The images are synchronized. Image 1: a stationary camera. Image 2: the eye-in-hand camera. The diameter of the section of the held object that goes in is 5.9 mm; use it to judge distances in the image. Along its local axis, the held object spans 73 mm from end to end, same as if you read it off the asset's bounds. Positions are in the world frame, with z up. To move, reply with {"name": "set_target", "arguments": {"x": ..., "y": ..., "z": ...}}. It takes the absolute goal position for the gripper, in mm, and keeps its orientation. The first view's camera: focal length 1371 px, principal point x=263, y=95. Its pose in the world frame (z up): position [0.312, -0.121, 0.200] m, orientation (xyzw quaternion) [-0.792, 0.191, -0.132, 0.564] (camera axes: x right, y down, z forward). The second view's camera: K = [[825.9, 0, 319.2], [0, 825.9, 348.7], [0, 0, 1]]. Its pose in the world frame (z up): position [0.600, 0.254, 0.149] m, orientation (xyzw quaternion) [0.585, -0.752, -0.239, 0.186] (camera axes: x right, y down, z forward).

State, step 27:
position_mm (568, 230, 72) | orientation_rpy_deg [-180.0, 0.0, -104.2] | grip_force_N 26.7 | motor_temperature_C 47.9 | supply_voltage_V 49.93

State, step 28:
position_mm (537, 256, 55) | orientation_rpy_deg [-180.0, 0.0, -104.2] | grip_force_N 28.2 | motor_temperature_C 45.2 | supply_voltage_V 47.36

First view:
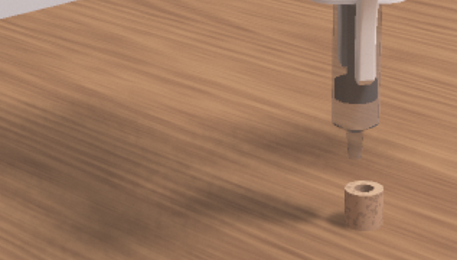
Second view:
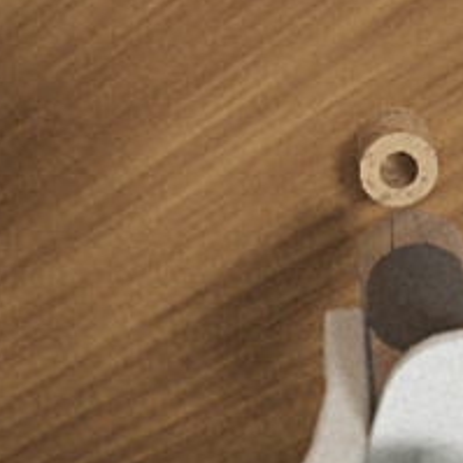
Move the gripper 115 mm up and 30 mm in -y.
{"name": "set_target", "arguments": {"x": 537, "y": 226, "z": 170}}
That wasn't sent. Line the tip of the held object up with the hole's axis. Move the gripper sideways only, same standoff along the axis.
{"name": "set_target", "arguments": {"x": 541, "y": 255, "z": 55}}
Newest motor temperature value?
45.2 C
